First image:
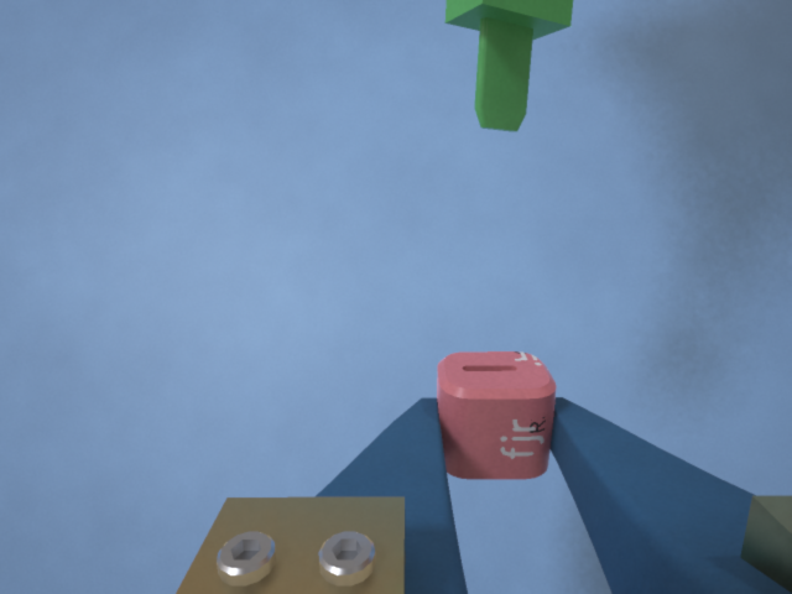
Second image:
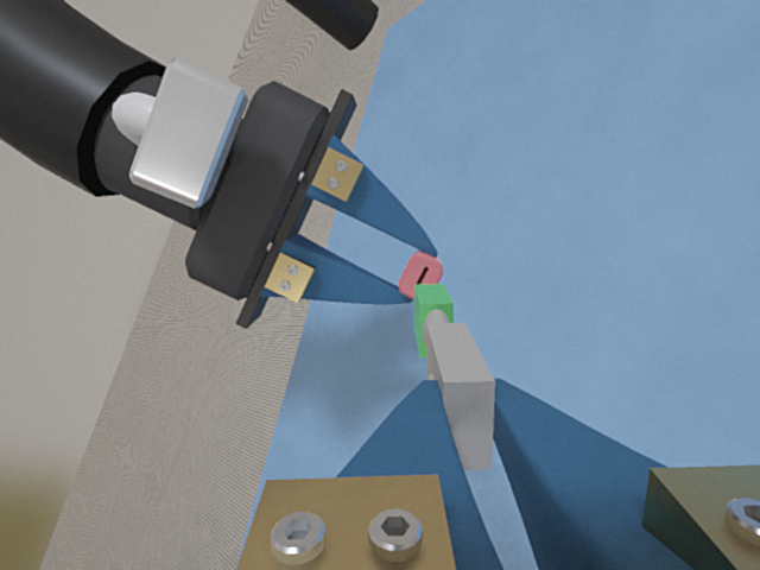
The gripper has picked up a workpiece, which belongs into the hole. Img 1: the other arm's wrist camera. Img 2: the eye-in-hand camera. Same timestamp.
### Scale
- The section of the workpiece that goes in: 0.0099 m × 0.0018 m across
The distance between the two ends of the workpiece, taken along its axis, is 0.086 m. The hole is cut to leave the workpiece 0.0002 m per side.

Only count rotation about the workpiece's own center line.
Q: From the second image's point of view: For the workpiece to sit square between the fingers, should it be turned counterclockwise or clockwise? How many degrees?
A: 0°
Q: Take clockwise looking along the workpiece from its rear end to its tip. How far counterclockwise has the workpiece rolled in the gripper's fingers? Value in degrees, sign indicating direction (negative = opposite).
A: 0
